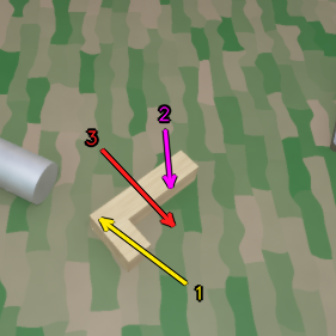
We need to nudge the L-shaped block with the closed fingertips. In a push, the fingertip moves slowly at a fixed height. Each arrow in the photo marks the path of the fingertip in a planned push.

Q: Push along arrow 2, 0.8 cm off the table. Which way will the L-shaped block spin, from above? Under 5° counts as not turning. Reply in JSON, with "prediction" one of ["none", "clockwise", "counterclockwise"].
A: {"prediction": "clockwise"}

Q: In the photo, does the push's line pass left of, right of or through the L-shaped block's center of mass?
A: Right of it

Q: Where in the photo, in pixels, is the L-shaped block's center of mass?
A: [141, 206]

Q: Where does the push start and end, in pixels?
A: From [165, 130] to [170, 186]
